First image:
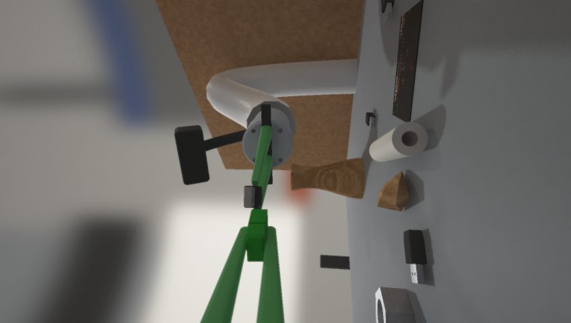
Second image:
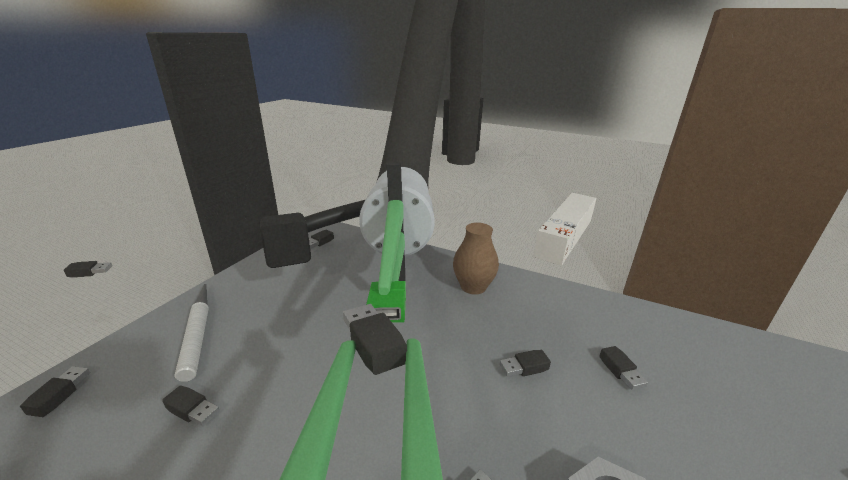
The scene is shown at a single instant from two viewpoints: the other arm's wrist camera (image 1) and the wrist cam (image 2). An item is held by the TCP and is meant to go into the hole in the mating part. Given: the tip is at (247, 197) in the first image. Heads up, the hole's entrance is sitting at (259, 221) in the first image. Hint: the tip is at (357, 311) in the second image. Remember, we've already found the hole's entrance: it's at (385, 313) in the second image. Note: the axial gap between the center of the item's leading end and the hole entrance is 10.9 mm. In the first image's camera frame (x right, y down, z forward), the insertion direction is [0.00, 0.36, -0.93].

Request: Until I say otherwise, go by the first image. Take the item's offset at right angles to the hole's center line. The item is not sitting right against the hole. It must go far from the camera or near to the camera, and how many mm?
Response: Far from the camera, by 8 mm.
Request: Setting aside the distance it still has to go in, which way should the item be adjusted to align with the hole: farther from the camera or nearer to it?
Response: Farther
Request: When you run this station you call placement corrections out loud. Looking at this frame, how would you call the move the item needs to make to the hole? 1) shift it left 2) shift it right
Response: 2
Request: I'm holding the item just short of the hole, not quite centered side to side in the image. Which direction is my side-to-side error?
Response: Leftward.
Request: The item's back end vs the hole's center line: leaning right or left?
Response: right
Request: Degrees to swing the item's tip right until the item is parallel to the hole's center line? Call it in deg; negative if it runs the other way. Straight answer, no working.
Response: 8
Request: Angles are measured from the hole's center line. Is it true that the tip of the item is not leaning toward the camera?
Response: No
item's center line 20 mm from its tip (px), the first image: (253, 196)
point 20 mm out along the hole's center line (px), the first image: (262, 204)
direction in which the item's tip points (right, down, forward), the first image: [-0.03, -0.11, -0.99]
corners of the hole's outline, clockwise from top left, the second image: (371, 309), (399, 308), (399, 318), (371, 318)
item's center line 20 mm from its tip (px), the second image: (375, 338)
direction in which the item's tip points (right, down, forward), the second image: [-0.48, -0.33, 0.81]
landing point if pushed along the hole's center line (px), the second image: (361, 298)
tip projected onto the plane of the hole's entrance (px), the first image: (245, 206)
